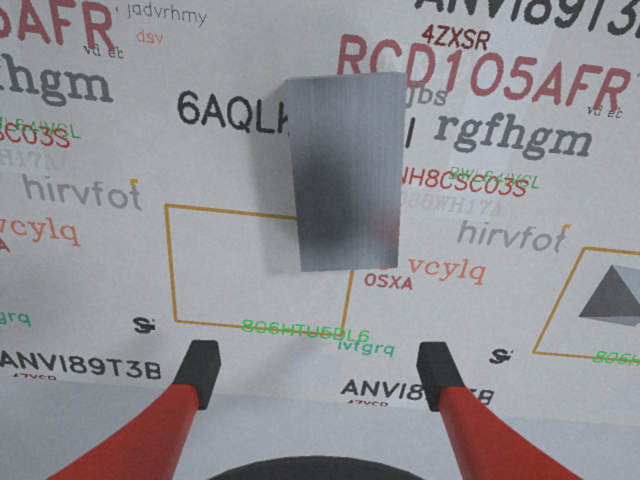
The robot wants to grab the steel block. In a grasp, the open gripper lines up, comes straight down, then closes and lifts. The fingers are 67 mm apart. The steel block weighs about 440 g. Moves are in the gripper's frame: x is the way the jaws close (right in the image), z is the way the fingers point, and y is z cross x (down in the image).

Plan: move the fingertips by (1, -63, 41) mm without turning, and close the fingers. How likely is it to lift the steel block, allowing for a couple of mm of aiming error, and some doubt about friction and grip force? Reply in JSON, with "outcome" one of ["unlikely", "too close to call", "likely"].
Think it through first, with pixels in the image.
Open fingertips: (232, 139) and (415, 140)
Their height above the table: 10 mm
Way in: clear.
The fingers overlap it by 11 mm from their tips.
Width at the pads: 39 mm
Once gripped, the pads press on it about 5° from head-on.
Weight: about 440 g
Center of mass: (345, 176), 13 mm horizontally from the middle of where it's gripped
The pads can hold that.
Answer: {"outcome": "likely"}

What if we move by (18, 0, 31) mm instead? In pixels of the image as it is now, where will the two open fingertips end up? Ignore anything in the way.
(281, 299) and (442, 300)

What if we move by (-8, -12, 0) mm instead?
(191, 323) and (397, 325)

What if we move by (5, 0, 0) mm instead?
(234, 352) and (432, 354)

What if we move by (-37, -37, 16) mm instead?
(108, 233) and (308, 234)

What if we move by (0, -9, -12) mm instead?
(206, 360) and (430, 361)

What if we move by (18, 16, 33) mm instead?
(283, 326) and (435, 327)
